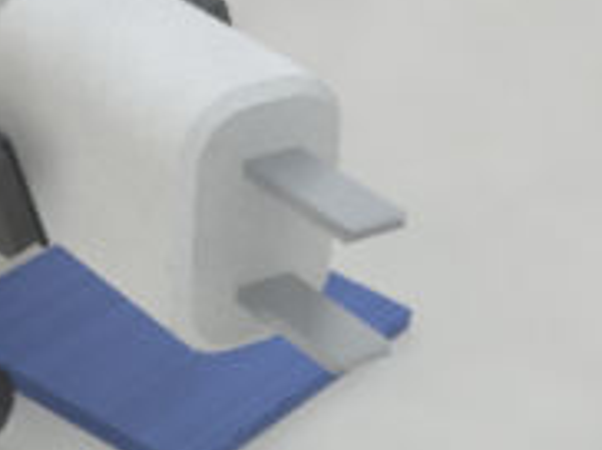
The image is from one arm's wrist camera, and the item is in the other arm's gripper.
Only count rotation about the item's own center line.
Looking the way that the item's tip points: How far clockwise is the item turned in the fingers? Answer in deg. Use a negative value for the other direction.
-20
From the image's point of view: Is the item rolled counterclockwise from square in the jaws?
No
